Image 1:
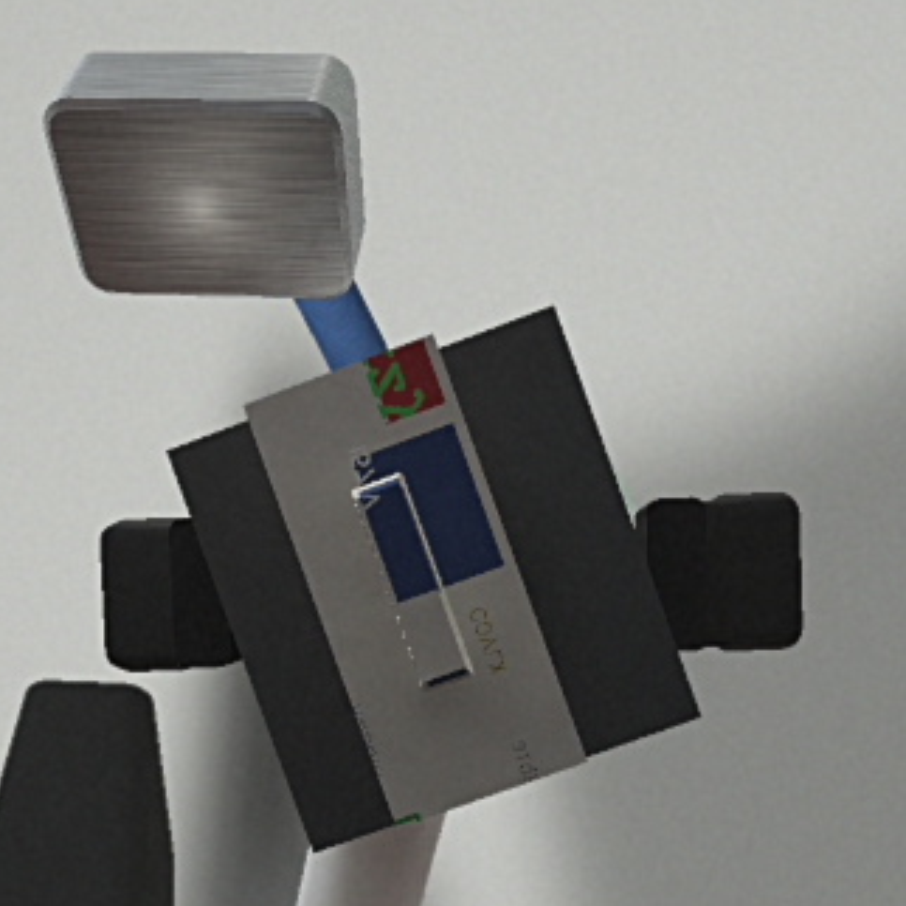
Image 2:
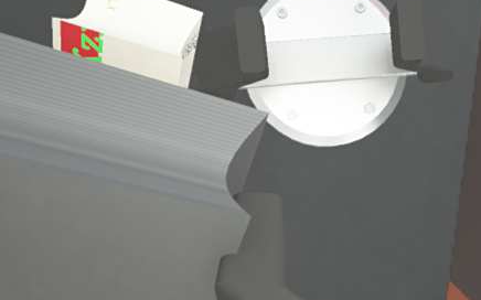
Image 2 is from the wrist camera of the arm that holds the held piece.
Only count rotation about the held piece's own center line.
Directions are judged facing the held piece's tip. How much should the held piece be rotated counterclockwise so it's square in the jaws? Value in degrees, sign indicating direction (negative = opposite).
-18
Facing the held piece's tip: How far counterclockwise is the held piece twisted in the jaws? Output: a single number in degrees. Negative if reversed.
18
